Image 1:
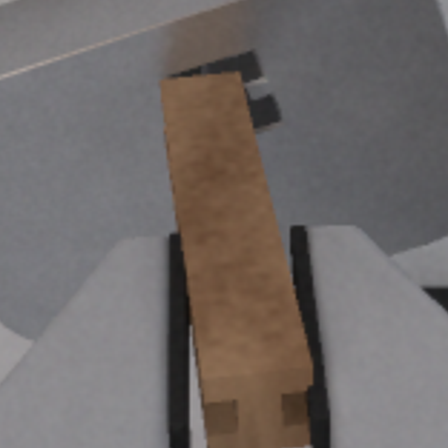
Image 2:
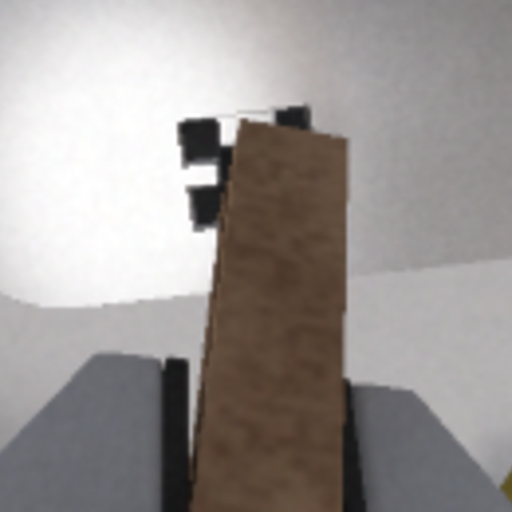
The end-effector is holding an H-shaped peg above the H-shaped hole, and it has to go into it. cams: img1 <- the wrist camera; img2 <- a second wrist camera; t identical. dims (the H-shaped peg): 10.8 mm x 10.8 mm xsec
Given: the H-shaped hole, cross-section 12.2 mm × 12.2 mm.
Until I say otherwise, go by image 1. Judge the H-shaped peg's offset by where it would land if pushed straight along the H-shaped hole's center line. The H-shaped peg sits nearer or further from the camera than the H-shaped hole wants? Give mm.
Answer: Further, 0.7 mm.
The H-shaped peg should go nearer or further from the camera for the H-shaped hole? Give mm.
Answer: Nearer, 0.7 mm.
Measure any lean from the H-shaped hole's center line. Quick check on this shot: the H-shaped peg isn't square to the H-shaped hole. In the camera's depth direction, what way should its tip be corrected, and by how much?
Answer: Toward the camera, 2°
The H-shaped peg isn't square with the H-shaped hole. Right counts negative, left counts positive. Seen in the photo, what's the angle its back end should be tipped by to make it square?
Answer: 5°
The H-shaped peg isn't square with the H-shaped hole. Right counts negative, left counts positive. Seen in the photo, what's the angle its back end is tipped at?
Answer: -5°
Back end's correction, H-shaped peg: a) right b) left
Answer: b
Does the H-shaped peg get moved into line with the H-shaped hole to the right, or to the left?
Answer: right
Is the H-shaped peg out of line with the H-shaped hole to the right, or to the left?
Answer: left
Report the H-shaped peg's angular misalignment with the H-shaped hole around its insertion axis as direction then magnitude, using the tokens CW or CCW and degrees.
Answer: CW 17
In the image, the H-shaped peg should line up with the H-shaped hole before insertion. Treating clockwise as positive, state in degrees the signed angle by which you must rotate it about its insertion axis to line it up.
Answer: -17°
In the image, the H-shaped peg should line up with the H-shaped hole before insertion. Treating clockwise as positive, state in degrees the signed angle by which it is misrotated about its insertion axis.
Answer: +17°
